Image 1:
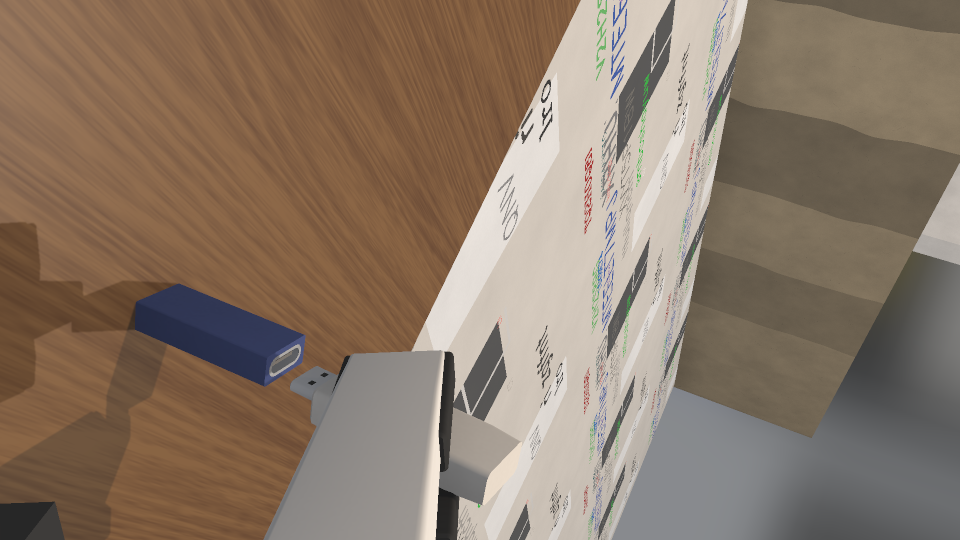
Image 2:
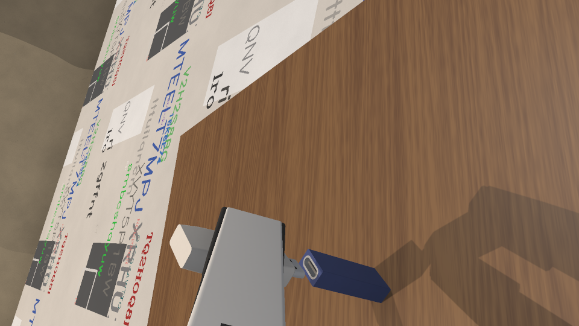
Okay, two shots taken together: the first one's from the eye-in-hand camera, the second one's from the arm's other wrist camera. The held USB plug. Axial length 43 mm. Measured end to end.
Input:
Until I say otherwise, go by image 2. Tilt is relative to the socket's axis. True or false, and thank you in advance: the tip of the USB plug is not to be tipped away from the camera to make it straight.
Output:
True
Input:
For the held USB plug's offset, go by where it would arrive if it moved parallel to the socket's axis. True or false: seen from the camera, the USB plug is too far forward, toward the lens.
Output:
True
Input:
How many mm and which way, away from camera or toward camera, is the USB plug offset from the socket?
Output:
3 mm toward the camera.
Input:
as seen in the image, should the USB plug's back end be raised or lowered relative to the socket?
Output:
it should be raised.
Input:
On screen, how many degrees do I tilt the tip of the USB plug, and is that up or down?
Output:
3°, down
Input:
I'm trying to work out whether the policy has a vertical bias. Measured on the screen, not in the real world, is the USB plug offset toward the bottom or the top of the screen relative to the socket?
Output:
Bottom
